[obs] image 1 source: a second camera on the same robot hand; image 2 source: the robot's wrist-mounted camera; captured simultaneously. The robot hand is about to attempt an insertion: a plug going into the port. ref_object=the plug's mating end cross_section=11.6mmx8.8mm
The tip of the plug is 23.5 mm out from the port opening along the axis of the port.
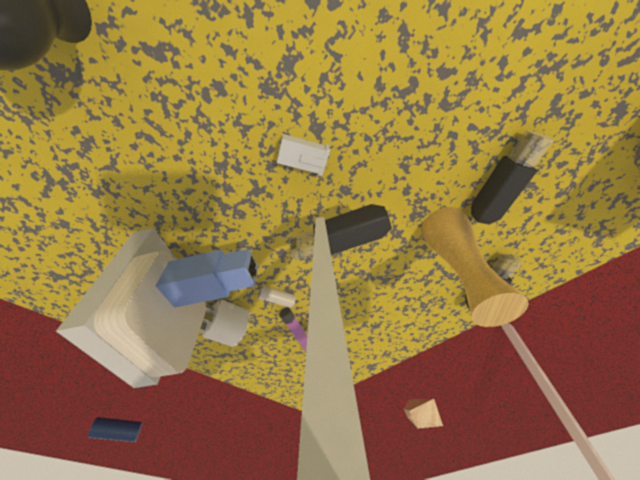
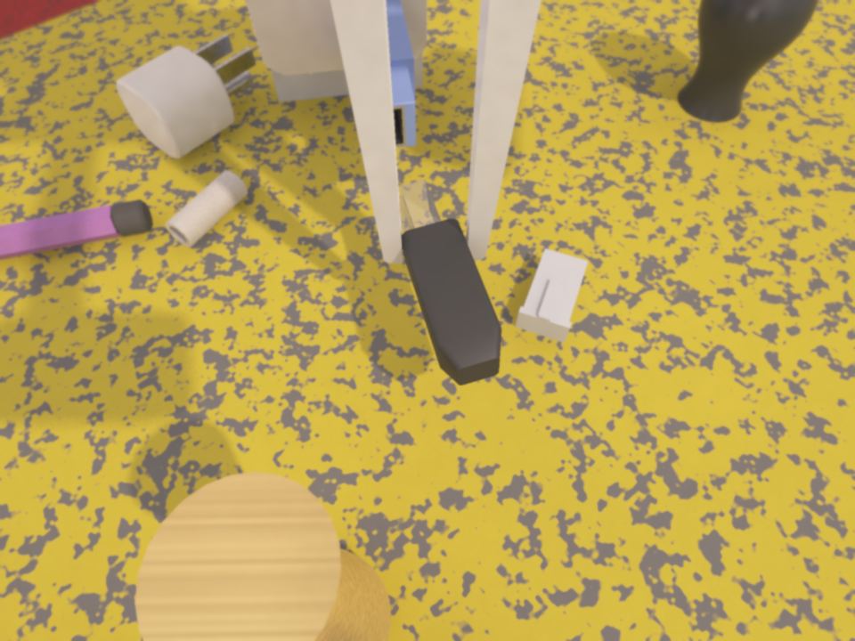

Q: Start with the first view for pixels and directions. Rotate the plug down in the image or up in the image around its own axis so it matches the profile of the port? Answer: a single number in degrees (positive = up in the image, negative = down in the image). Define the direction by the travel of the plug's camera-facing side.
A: 5
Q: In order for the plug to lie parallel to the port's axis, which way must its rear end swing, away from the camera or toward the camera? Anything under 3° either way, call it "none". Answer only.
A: away
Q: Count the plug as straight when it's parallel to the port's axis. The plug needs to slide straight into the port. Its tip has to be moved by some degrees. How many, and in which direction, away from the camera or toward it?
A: 4 degrees, toward the camera.
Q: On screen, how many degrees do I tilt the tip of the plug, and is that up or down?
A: 6°, up
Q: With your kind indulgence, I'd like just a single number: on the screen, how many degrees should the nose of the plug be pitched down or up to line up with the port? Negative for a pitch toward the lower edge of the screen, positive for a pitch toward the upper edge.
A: +6°
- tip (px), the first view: (292, 249)
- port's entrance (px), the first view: (252, 267)
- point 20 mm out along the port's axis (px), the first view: (287, 259)
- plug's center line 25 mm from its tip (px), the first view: (336, 234)
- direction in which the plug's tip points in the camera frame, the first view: [-0.93, 0.31, 0.20]
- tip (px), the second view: (414, 197)
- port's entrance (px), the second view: (390, 127)
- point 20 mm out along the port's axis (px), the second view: (399, 179)
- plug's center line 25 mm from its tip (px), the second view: (442, 272)
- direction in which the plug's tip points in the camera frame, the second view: [-0.27, -0.82, 0.50]
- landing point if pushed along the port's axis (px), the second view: (402, 136)
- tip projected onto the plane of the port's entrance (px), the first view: (250, 258)
